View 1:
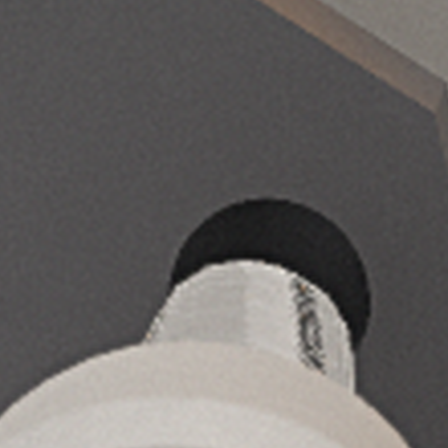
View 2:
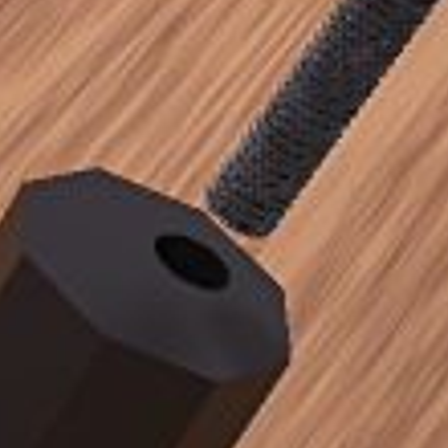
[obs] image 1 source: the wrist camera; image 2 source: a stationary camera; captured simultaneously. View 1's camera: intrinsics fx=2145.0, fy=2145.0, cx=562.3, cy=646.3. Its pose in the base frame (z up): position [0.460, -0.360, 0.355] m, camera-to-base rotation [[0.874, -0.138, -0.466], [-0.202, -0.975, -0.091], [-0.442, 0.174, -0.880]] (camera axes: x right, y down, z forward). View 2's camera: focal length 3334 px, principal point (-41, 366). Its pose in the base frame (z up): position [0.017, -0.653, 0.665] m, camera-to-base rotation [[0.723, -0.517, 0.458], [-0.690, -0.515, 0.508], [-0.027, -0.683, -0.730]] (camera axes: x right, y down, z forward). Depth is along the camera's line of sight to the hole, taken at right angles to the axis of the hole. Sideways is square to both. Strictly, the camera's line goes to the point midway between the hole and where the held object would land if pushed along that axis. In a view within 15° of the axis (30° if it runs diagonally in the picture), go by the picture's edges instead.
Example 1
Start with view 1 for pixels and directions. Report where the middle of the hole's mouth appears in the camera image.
(269, 300)

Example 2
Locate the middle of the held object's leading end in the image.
(250, 361)

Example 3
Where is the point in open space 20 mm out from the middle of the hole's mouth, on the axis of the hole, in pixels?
(245, 334)

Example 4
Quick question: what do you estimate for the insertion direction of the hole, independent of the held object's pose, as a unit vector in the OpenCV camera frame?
[-0.04, -0.28, 0.96]

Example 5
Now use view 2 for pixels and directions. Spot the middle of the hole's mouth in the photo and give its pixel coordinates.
(192, 261)

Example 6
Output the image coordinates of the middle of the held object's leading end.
(236, 213)

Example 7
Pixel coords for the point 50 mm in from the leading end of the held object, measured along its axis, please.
(378, 13)

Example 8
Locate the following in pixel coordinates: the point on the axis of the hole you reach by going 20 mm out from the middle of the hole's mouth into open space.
(241, 184)

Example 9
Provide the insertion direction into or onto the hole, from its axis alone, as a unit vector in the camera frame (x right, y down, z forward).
[-0.43, 0.72, 0.54]

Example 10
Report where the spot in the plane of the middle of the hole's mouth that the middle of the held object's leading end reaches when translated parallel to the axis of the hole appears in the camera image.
(199, 271)

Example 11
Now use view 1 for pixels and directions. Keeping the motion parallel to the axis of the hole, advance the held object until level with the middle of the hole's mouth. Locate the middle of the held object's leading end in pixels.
(268, 333)

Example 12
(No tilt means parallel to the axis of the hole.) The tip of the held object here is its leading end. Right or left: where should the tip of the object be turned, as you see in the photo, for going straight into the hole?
right

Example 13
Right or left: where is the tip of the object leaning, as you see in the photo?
left

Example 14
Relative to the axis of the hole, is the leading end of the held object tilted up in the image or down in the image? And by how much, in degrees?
up, 1°

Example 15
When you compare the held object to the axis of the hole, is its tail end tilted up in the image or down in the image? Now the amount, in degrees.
down, 1°

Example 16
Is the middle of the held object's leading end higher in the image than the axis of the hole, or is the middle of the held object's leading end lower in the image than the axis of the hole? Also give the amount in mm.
lower, 2.8 mm

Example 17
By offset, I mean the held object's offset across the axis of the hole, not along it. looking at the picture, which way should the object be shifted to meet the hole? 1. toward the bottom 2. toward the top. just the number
2

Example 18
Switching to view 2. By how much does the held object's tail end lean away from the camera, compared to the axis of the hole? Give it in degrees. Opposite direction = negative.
3
